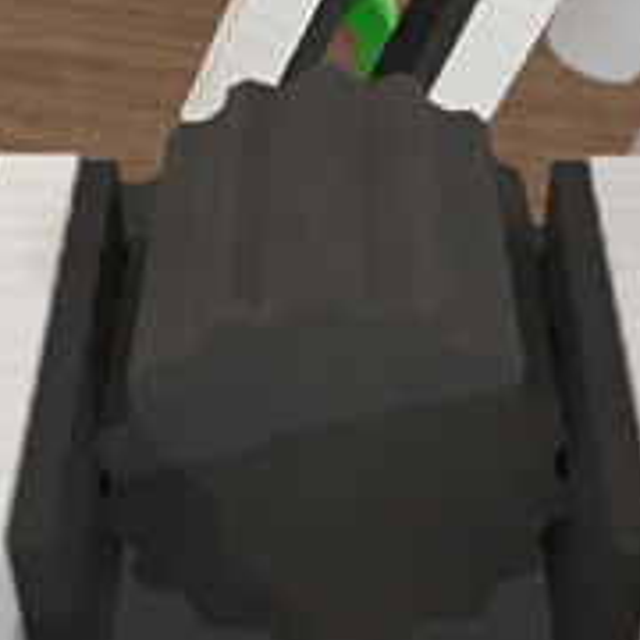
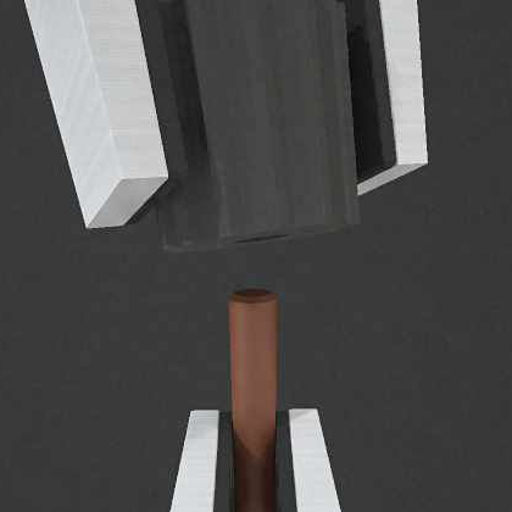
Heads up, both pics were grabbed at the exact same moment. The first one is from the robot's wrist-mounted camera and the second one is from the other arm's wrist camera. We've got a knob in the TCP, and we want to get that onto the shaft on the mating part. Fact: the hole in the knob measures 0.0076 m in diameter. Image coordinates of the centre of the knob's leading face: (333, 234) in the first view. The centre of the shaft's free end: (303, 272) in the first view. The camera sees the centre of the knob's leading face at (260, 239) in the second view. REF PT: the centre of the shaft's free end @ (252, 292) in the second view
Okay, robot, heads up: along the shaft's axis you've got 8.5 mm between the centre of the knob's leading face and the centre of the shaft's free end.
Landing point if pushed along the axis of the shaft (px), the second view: (260, 303)
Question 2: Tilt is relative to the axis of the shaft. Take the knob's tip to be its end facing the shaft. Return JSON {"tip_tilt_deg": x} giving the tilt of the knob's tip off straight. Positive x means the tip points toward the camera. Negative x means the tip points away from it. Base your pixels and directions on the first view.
{"tip_tilt_deg": 12}
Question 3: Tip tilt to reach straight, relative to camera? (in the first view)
12° away from the camera.
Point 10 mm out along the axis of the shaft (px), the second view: (251, 221)
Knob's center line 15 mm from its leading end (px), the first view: (332, 385)
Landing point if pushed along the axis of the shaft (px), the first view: (336, 186)
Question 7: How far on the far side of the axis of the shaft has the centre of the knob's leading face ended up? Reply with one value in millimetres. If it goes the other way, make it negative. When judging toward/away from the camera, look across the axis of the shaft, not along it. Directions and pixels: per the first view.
-7
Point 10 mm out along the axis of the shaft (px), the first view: (296, 336)
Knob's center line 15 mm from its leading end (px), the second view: (244, 112)
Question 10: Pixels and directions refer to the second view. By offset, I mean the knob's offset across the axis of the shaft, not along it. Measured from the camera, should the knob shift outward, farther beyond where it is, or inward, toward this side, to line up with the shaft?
Outward
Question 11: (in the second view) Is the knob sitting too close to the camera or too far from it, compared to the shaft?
Too close
